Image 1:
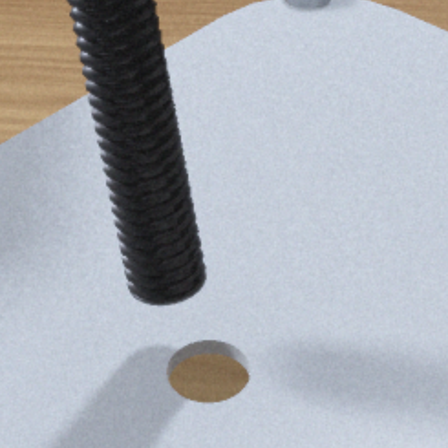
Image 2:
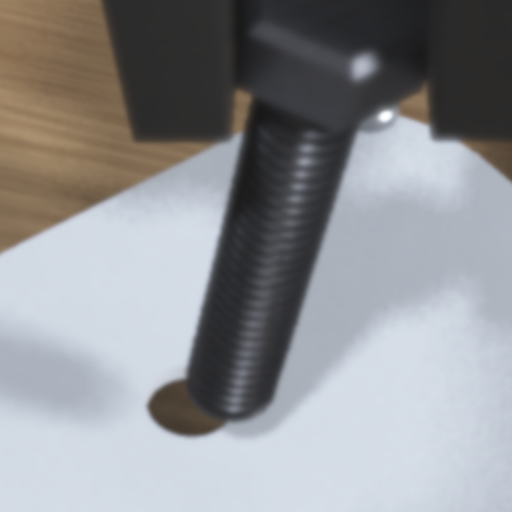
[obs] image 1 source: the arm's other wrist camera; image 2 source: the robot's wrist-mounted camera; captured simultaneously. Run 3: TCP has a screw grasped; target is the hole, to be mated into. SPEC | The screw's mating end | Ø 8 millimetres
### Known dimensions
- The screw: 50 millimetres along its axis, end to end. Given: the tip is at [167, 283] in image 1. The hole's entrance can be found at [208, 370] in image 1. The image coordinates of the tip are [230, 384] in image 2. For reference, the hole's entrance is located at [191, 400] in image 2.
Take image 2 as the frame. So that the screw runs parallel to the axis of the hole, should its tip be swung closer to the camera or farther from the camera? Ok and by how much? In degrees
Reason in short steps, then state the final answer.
If it were straight, the screw would be seen about 39° from end-on
It's seen about 32° from end-on
Its rear end leans 39 - 32 = 7° closer to the camera, so its tip points farther from the camera
Answer: Closer, 7°

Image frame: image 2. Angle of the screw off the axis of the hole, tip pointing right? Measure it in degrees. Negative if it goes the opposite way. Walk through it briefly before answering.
Tip at [230, 384]
30 mm back along its center line: [288, 174]
If it were straight, that would be at [250, 129]
The difference has a component of 40.2 px right
At about 13.64 px/mm, that's 40.2 / 13.64 = 2.9 mm
Its rear end leans asin(2.9 / 30) = 6° that way, so its tip points left
Answer: -6

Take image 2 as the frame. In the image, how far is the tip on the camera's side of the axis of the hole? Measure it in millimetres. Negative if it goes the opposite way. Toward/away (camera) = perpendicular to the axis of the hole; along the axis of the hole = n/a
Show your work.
Image 2: tip at [230, 384], hole at [191, 400]
Image 1: tip at [167, 283], hole at [208, 370]
Let g be the gap along the axis, d the offset away from image 2's camera, and s the offset to the right in image 2
s ≈ 3.3 mm
In image 2 it looks 1.5 mm out along the axis: 0.62 g + 0.79 d - 0.01 s = 1.5
In image 1 it looks 8.4 mm out along the axis: 0.69 g - 0.72 d - 0.02 s = 8.4
Solving: g = 7.9 mm, d = -4.2 mm
Answer: 4.2
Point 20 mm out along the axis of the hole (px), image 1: [198, 211]
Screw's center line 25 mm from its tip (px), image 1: [122, 55]
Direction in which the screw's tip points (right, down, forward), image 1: [0.18, 0.91, 0.37]
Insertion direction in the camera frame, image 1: [0.09, 0.86, 0.49]
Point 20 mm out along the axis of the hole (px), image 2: [199, 249]
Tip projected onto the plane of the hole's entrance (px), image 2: [225, 439]
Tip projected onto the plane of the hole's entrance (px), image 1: [172, 341]

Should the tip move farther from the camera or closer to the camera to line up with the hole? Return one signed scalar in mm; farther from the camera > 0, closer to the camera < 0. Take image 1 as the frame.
-4.1

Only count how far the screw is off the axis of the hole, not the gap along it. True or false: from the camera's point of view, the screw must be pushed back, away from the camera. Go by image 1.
False
